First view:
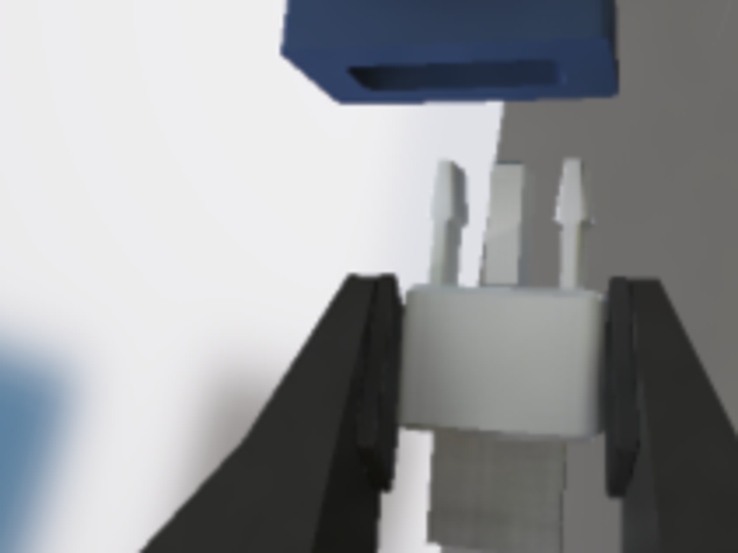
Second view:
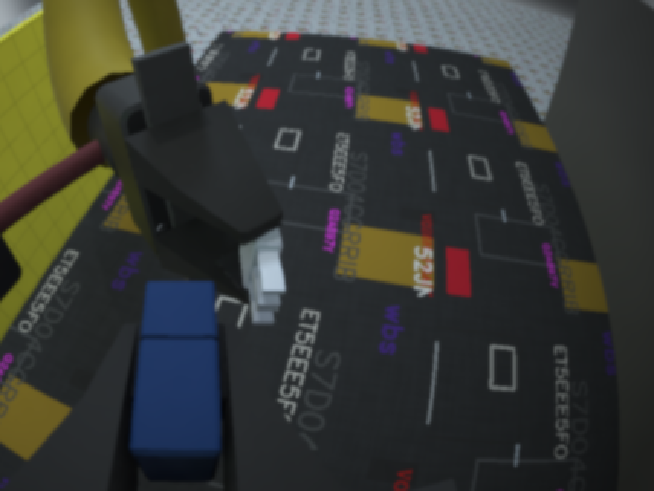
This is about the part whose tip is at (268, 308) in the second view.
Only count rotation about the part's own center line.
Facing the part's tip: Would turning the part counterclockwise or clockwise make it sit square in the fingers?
Counterclockwise
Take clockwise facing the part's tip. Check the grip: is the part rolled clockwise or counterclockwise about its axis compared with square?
Clockwise
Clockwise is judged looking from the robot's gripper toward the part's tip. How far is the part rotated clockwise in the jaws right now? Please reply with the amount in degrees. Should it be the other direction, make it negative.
-12
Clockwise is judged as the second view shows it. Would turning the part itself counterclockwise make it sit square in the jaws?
Yes
